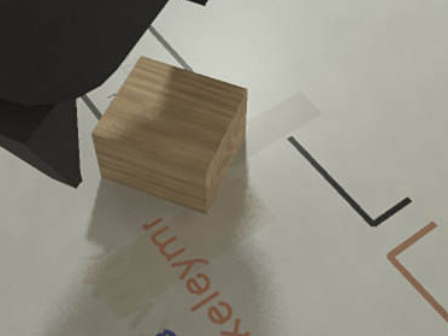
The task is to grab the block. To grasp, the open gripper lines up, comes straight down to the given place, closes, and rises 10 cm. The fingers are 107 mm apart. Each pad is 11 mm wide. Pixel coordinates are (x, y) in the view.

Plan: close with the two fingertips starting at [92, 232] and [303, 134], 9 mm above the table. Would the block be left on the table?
Yes.
